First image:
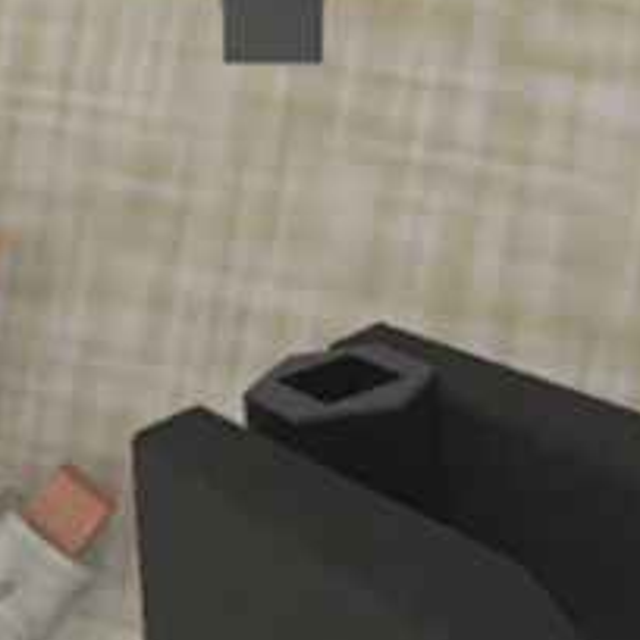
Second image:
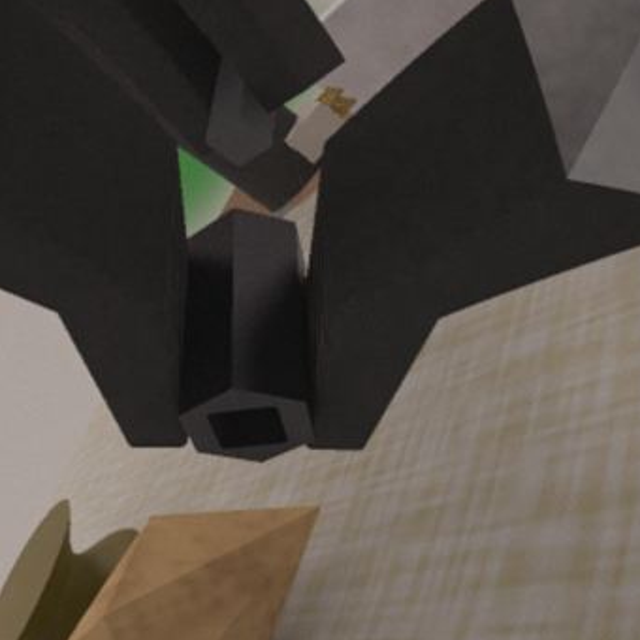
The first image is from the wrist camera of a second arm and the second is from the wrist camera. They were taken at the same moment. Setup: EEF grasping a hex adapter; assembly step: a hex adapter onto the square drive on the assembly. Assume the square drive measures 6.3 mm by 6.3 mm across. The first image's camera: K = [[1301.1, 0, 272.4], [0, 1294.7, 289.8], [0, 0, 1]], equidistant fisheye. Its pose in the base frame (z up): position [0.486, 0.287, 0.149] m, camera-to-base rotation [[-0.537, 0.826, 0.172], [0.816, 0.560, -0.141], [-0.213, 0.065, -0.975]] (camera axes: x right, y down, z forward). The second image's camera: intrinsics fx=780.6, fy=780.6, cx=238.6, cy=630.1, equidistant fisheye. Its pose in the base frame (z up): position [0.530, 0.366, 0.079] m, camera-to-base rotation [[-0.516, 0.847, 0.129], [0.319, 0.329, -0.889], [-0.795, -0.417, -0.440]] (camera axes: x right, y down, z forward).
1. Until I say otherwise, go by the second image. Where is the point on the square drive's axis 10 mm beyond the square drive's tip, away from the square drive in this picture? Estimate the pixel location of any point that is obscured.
(231, 194)
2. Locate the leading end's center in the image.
(247, 248)
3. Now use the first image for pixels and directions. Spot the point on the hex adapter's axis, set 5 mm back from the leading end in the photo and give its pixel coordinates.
(346, 442)
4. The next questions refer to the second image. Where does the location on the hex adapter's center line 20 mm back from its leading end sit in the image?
(248, 392)
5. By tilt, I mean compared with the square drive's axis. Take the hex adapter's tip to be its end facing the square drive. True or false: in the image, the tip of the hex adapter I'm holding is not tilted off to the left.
False
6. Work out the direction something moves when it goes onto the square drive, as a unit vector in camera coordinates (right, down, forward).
[0.09, -0.97, 0.22]
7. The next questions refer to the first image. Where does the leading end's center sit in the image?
(339, 378)
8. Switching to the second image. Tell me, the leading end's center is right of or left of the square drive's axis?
Right
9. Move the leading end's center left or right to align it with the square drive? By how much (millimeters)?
Left, 2.7 mm
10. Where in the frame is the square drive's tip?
(238, 143)
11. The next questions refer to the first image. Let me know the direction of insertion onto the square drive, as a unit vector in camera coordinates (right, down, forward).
[0.00, -0.95, -0.31]
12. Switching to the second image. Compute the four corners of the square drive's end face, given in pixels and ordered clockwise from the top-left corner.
(204, 142), (238, 118), (273, 145), (238, 167)
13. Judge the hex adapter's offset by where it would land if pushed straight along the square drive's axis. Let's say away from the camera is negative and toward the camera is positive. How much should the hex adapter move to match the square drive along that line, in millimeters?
-3.8 mm
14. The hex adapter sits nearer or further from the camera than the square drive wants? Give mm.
Nearer, 3.8 mm.
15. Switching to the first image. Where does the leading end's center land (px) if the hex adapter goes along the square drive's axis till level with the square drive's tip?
(344, 58)
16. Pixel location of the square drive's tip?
(272, 56)
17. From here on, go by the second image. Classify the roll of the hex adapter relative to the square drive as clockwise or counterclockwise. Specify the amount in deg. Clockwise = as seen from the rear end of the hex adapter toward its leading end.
Clockwise, 32°
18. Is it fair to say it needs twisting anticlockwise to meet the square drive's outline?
Yes
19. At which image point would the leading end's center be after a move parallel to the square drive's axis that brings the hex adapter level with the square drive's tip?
(261, 125)
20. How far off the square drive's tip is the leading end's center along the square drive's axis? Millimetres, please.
22.2 mm
